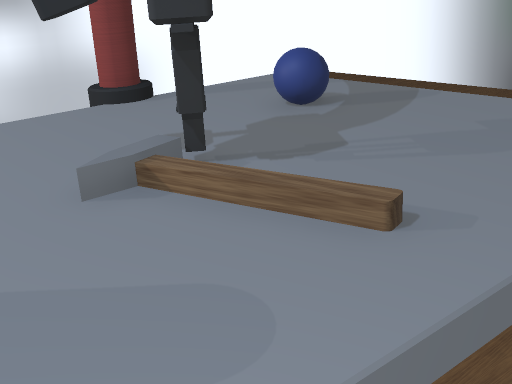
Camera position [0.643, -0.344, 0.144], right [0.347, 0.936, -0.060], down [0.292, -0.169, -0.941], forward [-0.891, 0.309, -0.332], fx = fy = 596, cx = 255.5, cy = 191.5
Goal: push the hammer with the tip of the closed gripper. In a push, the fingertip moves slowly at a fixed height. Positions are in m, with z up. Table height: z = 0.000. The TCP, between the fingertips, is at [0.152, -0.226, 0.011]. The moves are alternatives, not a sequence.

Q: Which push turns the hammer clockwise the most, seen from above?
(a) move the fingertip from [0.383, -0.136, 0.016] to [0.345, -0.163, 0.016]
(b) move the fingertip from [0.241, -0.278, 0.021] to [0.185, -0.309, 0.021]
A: (b)

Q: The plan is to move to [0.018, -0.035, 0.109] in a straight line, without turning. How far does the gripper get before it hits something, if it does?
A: All the way

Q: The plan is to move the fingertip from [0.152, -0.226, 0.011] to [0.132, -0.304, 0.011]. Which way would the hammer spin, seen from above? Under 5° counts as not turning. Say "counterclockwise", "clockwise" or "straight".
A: counterclockwise

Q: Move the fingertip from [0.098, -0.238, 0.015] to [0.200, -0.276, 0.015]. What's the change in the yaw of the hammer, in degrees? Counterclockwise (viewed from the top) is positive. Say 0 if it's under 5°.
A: 0

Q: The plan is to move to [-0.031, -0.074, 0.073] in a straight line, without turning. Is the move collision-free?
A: Yes.

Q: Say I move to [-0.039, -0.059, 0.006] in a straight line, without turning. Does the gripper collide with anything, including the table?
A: Yes.

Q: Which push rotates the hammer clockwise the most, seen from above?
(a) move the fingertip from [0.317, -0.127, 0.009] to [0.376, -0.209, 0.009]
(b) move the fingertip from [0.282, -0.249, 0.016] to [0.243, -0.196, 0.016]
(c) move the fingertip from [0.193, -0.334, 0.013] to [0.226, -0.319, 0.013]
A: (a)
